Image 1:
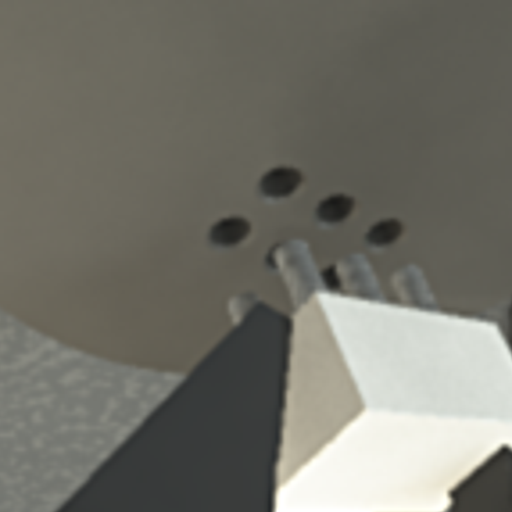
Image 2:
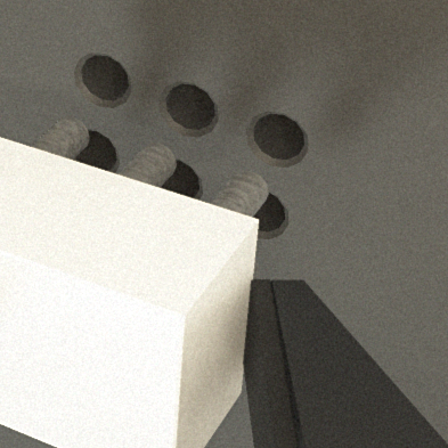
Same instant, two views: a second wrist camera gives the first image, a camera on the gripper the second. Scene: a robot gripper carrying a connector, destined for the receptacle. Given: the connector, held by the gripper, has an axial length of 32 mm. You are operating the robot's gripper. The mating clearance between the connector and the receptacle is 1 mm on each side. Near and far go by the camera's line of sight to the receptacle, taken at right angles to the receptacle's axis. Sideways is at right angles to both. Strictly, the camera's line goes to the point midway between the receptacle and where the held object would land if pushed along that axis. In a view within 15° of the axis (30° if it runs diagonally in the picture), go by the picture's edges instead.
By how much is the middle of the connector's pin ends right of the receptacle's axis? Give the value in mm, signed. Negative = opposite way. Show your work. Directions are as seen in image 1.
Leading end at [327, 288], receptacle at [311, 235]
Gap along the axis ≈ 11.8 mm
Pushed straight in, it lands at [306, 232]
Its miss has a component of 3.3 px left
Scale that way ≈ 6.27 px/mm
Offset = 3.3 / 6.27 = 0.5 mm
Answer: -0.5
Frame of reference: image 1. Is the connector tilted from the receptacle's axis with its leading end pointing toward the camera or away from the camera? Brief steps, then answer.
Leading end at [327, 288]
30 mm back along its center line: [401, 455]
If it were straight, that would be at [387, 452]
The difference has a component of 8.0 px away from the camera
At about 3.36 px/mm, that's 8.0 / 3.36 = 2.4 mm
Its rear end leans asin(2.4 / 30) = 5° that way, so its leading end points toward the camera
Answer: Toward
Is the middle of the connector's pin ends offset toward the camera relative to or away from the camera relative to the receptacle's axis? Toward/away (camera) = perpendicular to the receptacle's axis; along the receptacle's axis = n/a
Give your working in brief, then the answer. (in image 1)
Image 1: leading end at [327, 288], receptacle at [311, 235]
Image 2: leading end at [156, 199], receptacle at [181, 147]
Let g be the gap along the axis, d the offset away from image 1's camera, and s the offset to the right in image 1
s ≈ -0.5 mm
In image 1 it looks 8.4 mm out along the axis: 0.77 g + 0.64 d = 8.4
In image 2 it looks 1.2 mm across the axis (right is positive): -0.97 d - 0.24 s = 1.2
Solving: g = 11.8 mm, d = -1.1 mm
Answer: Toward
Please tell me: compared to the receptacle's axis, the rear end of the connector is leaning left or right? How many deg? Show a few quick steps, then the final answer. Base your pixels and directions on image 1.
Leading end at [327, 288]
30 mm back along its center line: [401, 455]
If it were straight, that would be at [387, 452]
The difference has a component of 11.9 px right
At about 7.23 px/mm, that's 11.9 / 7.23 = 1.6 mm
Its rear end leans asin(1.6 / 30) = 3° that way, so its leading end points left
Answer: 3° right
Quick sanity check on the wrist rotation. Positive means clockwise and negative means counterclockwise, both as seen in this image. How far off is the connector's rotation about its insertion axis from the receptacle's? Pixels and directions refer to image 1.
-7°
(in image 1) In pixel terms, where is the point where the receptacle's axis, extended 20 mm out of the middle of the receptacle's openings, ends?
[347, 332]
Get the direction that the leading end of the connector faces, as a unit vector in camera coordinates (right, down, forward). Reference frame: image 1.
[-0.37, -0.78, 0.50]
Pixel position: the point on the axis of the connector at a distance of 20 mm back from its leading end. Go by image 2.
[77, 288]
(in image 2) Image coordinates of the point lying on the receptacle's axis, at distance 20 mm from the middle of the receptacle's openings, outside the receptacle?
[122, 231]
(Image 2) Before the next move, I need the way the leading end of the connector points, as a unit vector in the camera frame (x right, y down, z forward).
[0.49, -0.50, 0.72]
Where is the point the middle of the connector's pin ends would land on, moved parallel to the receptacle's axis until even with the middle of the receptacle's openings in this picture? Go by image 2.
[189, 151]
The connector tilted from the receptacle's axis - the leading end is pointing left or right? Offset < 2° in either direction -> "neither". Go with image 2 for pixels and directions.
Right
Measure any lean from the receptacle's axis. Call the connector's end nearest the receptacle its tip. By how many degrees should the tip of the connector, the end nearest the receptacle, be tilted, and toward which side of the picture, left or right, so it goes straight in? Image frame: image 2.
5° to the left
